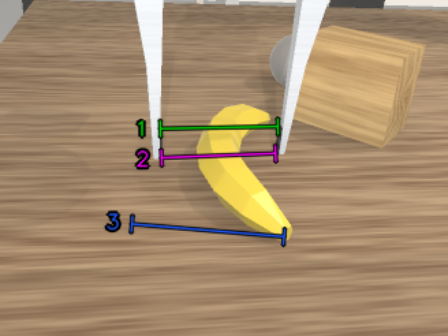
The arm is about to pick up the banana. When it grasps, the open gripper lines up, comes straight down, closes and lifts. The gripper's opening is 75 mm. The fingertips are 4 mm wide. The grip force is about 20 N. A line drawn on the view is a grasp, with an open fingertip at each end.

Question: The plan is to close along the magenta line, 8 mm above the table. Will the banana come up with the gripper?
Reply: Yes
